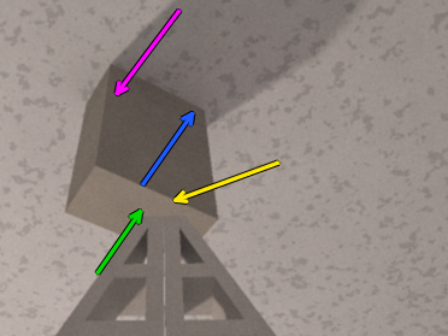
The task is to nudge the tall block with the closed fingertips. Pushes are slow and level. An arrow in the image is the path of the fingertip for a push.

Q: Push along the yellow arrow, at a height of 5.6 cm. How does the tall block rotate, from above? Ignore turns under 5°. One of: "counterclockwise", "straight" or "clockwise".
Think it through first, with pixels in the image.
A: The push goes from [277, 162] to [175, 200].
In the image, it goes mostly left.
The center of mass is at [143, 154]. Projected to the push's height, it's at [143, 170].
The push's line passes below the center of mass.
Pushing left, below the center of mass, turns it clockwise.
Answer: clockwise
